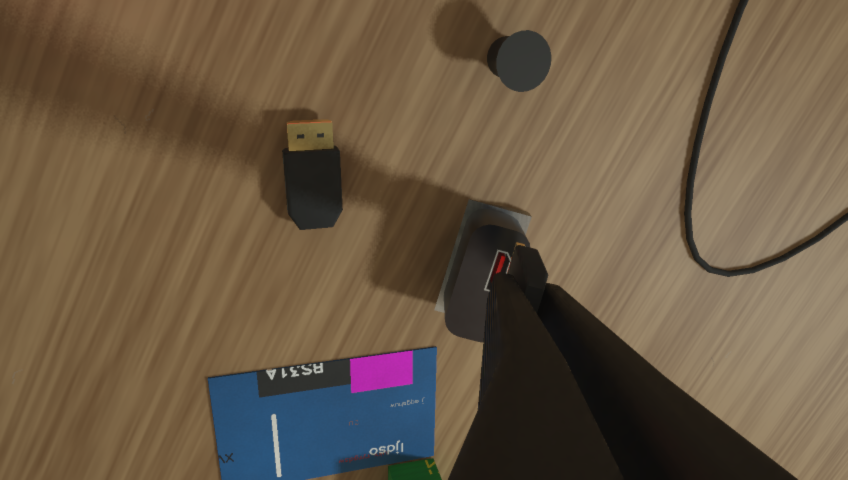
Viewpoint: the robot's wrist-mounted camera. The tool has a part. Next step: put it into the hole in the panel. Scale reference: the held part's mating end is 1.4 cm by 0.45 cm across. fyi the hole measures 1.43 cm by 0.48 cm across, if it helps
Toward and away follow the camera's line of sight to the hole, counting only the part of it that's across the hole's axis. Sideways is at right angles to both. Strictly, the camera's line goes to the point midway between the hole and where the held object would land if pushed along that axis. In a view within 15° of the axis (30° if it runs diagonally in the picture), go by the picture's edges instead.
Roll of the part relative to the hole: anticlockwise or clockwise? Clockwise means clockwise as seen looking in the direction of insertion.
Anticlockwise
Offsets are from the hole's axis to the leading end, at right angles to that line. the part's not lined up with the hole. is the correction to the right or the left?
to the left
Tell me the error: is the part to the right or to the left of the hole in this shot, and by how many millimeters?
To the right, 6.7 millimeters
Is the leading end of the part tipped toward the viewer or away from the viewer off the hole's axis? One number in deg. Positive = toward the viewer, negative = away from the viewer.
-1
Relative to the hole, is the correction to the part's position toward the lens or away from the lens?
Away from the lens
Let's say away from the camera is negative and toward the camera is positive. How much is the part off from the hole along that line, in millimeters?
+3.5 mm
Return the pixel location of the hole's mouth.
[498, 272]
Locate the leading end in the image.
[516, 263]
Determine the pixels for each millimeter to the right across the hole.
2.9
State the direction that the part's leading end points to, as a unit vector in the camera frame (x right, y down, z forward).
[0.04, -0.28, 0.96]
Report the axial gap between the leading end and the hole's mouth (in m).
0.0066 m
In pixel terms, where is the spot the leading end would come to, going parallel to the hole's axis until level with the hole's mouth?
[514, 256]
